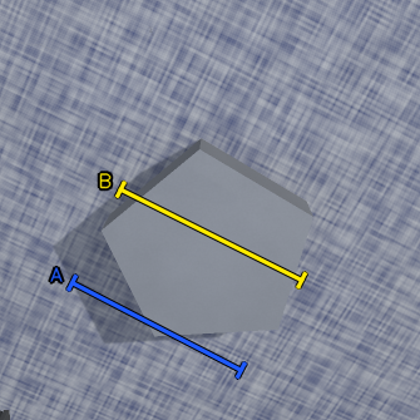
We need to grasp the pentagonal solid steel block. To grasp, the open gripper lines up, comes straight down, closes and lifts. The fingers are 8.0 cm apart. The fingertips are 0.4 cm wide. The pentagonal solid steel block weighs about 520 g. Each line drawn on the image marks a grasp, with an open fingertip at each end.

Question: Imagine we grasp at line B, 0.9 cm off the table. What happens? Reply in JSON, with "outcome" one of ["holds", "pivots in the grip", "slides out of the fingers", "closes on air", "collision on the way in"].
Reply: {"outcome": "holds"}
